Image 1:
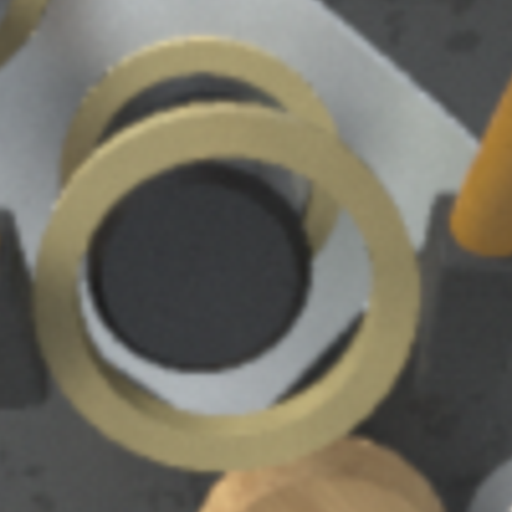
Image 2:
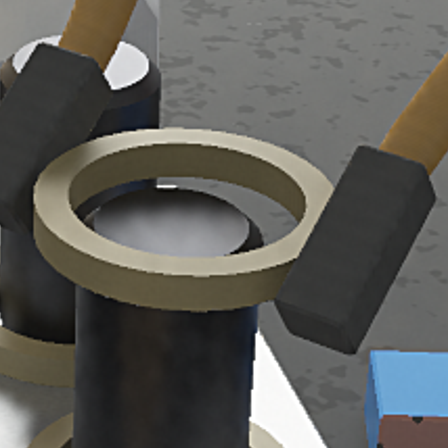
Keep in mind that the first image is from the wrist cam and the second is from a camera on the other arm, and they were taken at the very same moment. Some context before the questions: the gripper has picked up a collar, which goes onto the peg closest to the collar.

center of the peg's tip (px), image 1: (198, 277)
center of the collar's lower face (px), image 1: (225, 285)
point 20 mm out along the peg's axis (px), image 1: (196, 351)
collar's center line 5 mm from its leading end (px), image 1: (226, 301)
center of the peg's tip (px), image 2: (171, 224)
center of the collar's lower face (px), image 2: (185, 232)
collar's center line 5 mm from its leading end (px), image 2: (187, 199)
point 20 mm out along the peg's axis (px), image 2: (178, 87)
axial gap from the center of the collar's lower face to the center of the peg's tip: 0.0002 m
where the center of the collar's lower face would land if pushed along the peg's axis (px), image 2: (185, 233)
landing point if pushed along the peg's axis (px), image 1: (225, 284)
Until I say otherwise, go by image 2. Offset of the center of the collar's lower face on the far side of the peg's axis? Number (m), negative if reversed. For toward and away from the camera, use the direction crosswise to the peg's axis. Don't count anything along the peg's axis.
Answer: -0.0022
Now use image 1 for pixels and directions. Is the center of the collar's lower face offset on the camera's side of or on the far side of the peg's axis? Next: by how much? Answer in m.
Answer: 0.0008 m to the far side
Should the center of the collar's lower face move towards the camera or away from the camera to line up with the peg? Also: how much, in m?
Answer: 0.0008 m towards
